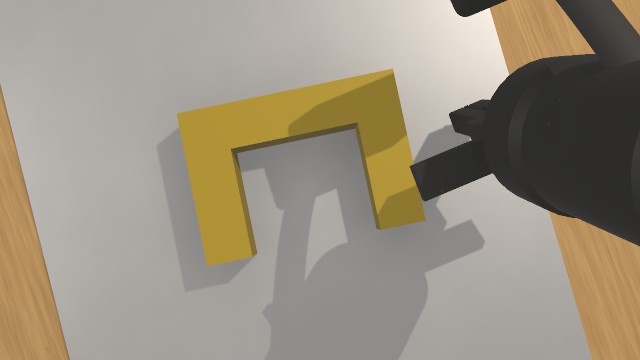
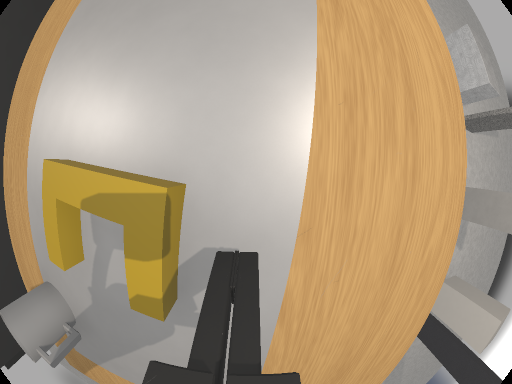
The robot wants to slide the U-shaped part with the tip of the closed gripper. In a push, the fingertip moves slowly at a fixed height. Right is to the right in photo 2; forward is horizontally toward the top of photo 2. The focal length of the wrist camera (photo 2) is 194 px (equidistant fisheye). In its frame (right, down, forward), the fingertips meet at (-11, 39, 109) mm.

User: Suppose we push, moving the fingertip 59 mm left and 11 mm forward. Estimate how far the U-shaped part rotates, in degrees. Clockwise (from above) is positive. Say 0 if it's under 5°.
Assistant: 0
